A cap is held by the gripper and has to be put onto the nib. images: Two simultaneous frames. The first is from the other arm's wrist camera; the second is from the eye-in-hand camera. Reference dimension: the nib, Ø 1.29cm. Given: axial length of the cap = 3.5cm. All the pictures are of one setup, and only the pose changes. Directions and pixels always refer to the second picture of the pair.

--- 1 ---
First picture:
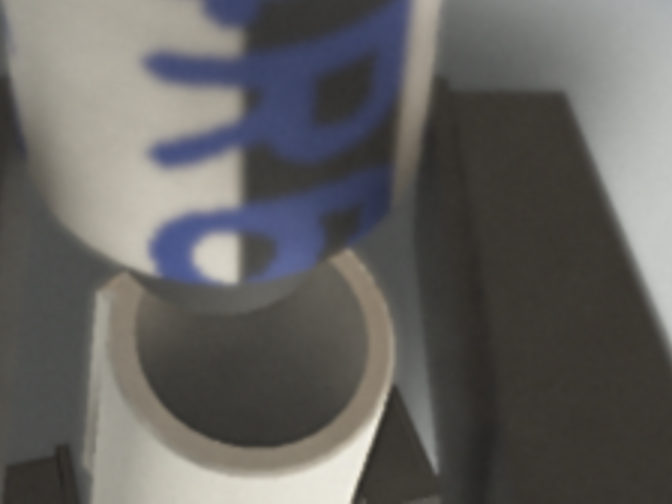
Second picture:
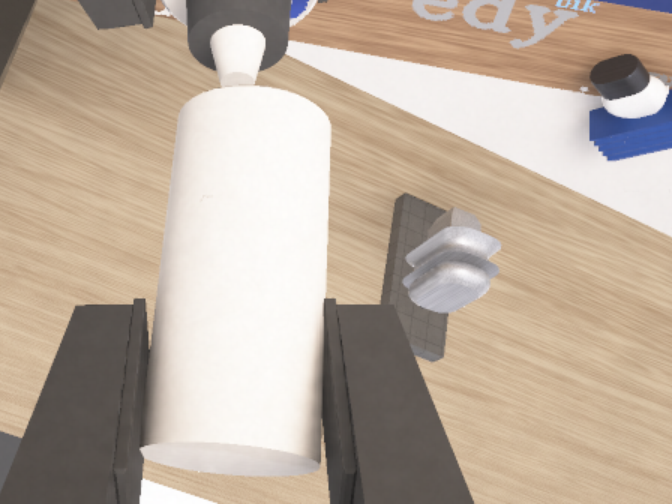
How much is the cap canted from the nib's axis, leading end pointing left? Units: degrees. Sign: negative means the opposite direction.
-4
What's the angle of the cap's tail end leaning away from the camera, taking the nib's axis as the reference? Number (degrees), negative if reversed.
6
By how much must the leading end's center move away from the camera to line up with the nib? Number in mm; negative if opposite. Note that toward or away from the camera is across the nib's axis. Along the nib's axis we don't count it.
0

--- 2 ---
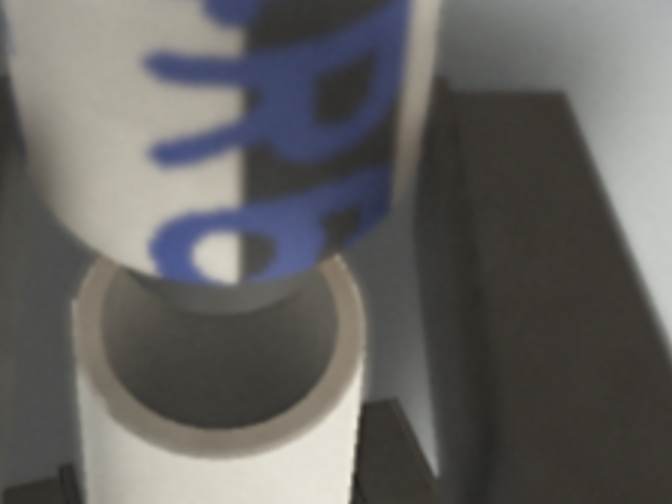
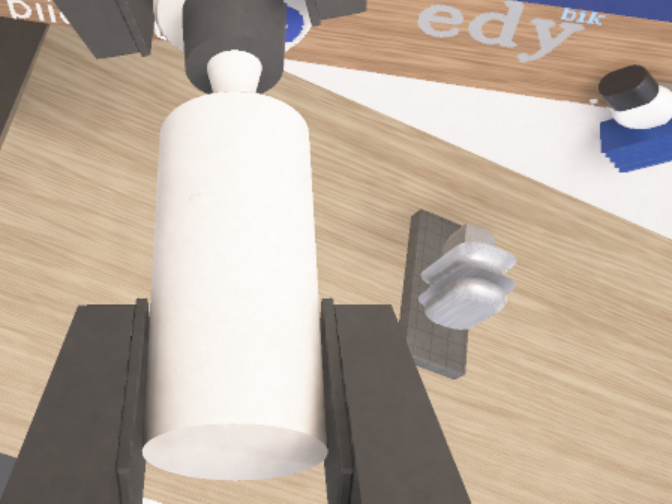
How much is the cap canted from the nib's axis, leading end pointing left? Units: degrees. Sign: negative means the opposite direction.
0
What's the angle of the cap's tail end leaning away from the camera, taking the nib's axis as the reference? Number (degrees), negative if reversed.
0
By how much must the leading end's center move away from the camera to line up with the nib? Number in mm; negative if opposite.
0

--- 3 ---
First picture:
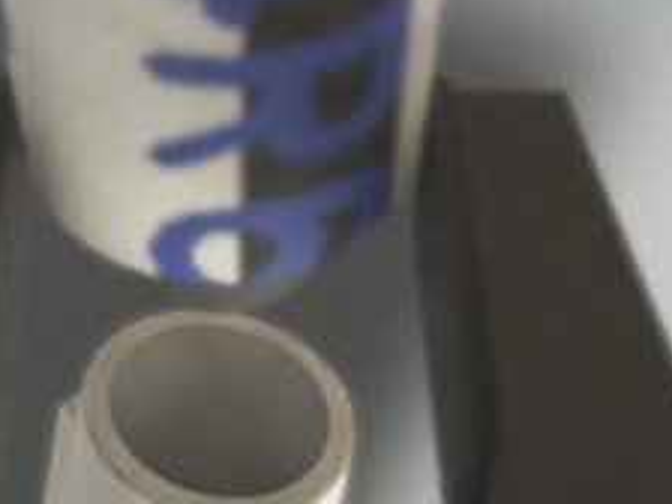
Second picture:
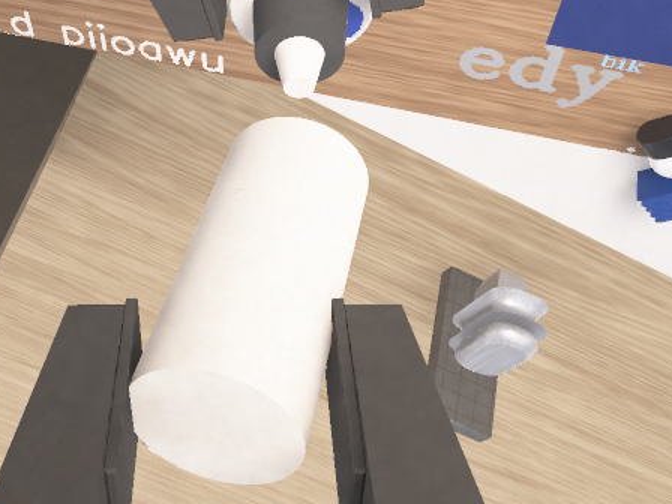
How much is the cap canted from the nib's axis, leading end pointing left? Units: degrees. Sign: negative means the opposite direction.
-11
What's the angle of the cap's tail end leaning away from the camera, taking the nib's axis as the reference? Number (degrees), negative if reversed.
-12
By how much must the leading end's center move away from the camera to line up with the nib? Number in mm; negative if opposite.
0
